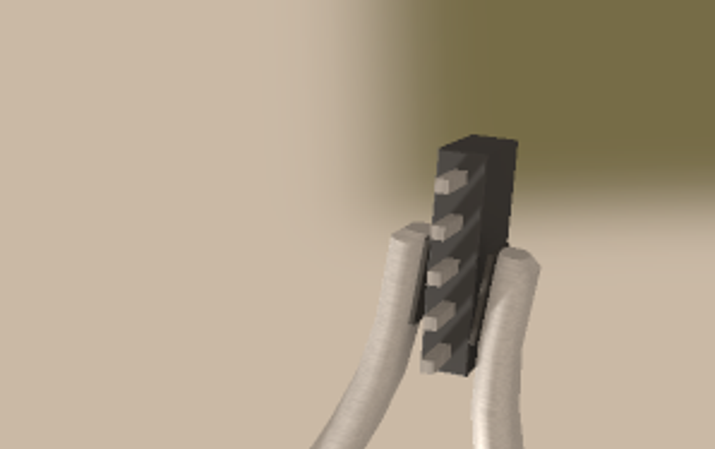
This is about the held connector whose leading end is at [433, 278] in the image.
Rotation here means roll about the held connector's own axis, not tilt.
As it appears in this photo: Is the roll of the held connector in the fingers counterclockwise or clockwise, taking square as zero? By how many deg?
counterclockwise, 7 degrees
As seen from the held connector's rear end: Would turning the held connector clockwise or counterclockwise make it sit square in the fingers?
counterclockwise
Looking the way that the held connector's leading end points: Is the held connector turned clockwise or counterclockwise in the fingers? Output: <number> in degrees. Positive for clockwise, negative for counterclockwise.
7
